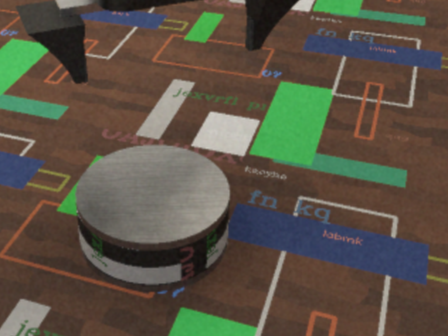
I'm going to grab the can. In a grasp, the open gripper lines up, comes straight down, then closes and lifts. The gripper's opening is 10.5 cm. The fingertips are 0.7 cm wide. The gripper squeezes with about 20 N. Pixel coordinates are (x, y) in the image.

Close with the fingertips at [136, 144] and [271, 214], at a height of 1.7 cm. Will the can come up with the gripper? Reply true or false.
false
